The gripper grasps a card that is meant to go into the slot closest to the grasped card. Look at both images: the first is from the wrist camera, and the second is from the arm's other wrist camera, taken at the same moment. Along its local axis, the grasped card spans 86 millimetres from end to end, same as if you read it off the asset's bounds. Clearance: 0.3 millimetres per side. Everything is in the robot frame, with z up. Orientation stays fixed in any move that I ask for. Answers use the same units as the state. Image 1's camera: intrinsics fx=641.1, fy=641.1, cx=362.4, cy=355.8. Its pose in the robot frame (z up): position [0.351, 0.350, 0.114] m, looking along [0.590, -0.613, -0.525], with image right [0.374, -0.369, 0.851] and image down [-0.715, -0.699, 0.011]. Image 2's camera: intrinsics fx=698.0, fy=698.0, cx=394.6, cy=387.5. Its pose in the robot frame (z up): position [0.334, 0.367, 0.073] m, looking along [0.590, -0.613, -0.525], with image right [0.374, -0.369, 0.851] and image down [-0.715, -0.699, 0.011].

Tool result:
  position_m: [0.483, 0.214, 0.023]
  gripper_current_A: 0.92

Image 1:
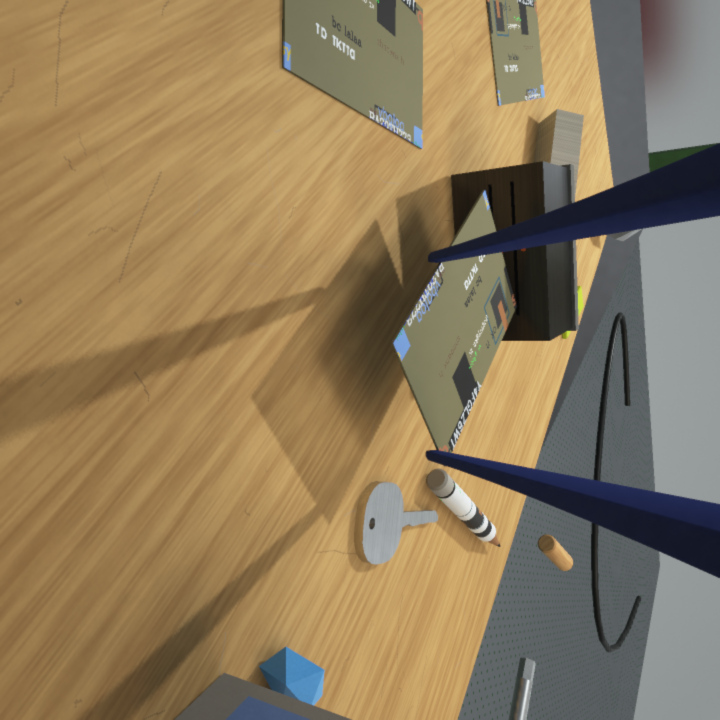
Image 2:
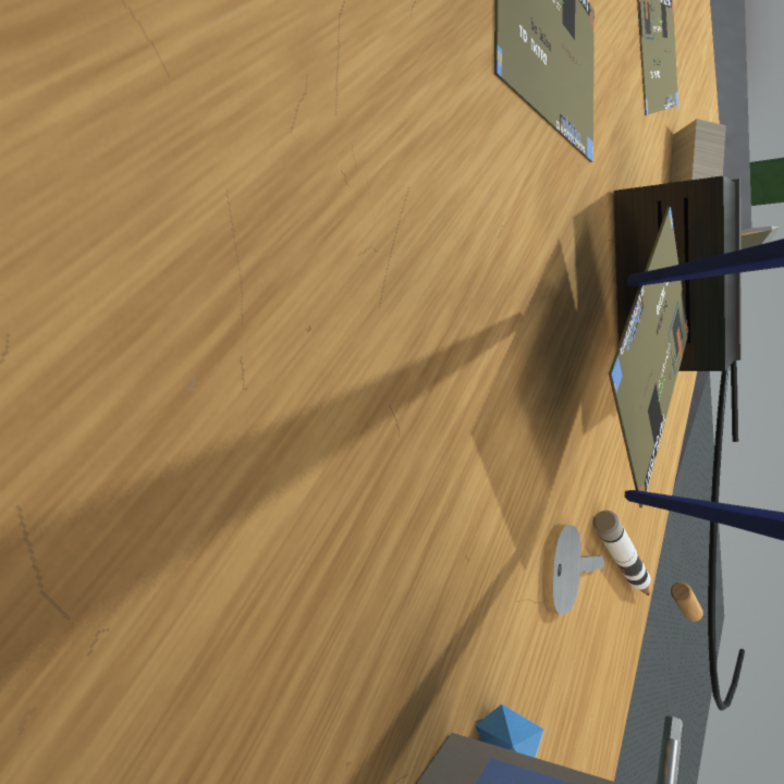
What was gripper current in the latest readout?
0.92 A
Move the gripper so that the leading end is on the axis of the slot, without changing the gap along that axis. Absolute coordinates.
[0.483, 0.214, 0.023]
